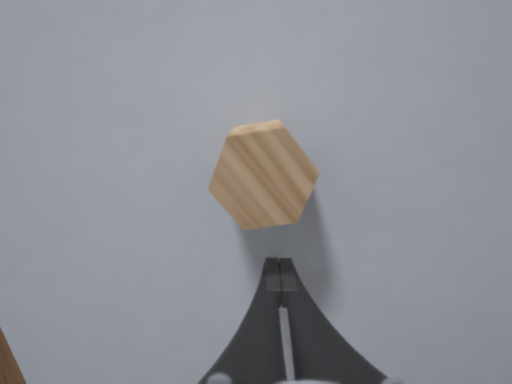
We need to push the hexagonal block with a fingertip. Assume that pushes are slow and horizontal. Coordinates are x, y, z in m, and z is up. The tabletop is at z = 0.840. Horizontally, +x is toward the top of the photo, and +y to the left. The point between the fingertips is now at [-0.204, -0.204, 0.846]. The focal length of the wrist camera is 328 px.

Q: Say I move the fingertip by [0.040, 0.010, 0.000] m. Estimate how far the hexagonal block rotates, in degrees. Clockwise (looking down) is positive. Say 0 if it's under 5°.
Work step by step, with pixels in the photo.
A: The push goes from [278, 265] to [256, 183].
In the photo, it goes mostly up.
The center of mass is at [262, 169]. Projected to the push's height, it's at [262, 163].
The push's line passes left of the center of mass.
Pushing up, left of the center of mass, turns it clockwise.
Answer: 10
